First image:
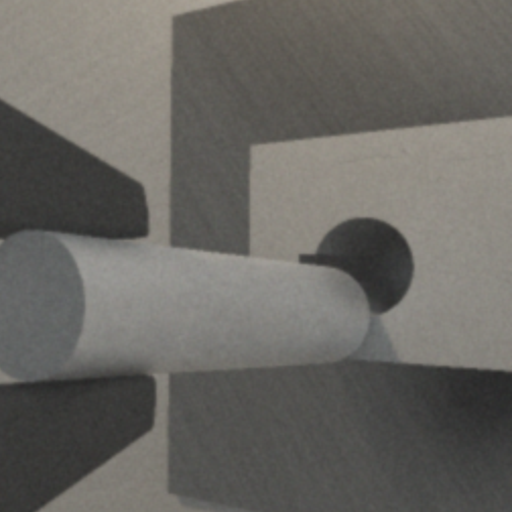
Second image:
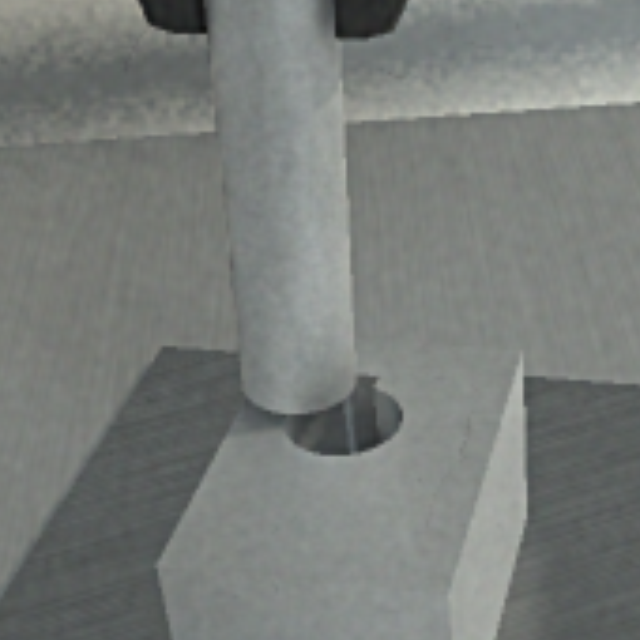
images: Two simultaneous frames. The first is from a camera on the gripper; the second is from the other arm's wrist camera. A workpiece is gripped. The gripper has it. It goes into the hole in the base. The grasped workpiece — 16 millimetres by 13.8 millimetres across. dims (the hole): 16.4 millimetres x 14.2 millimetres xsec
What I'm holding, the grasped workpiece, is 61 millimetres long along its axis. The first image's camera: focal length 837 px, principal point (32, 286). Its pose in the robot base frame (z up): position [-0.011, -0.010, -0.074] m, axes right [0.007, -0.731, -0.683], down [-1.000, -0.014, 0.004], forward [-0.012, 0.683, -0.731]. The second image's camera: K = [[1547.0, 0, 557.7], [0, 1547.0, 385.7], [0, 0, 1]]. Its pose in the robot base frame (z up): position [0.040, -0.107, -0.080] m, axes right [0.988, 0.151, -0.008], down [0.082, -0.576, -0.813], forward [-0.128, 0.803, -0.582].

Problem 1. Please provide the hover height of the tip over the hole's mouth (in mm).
1 mm

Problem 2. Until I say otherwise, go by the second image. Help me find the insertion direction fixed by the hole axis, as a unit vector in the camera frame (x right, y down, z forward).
[0.01, 0.81, 0.58]

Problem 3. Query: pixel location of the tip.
(299, 380)

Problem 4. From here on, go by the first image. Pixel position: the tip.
(321, 314)

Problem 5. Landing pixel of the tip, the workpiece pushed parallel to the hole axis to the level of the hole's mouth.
(325, 314)

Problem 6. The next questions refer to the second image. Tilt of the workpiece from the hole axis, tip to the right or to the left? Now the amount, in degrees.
Left, 3 deg

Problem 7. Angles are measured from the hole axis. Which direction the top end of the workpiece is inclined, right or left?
It is inclined to the right.

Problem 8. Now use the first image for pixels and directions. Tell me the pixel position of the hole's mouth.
(361, 267)

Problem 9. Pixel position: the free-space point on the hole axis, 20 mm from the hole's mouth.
(297, 265)

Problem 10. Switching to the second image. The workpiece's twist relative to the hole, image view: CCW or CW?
CCW

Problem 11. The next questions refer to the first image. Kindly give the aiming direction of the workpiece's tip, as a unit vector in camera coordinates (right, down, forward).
[0.69, 0.04, 0.72]

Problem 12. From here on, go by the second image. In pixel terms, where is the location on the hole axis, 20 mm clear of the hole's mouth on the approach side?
(327, 277)

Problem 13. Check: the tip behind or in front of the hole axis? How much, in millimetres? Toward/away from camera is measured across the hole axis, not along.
Behind, 7 mm

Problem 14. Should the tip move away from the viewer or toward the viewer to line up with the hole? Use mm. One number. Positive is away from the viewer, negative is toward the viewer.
-7

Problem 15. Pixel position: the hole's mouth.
(343, 419)

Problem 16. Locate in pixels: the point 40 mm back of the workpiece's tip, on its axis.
(276, 77)

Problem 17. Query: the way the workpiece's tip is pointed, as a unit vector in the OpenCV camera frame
[-0.04, 0.82, 0.58]

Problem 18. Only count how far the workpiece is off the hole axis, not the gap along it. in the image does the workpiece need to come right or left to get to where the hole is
right

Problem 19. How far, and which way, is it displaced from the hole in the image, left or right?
5 mm left

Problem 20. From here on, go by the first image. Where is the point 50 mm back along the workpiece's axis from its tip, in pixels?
(102, 308)

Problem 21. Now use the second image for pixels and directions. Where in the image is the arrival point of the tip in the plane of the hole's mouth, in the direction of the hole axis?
(300, 390)

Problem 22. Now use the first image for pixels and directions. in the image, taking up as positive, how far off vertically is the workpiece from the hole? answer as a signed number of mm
-7 mm

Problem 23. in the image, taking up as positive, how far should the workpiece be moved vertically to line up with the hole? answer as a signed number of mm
+7 mm
